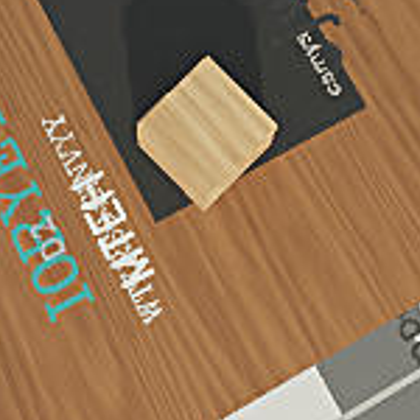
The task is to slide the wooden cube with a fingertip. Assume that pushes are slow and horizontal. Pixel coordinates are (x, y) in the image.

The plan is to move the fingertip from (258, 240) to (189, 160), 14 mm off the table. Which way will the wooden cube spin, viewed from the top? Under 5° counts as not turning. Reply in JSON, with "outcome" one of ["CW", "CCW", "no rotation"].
{"outcome": "CW"}
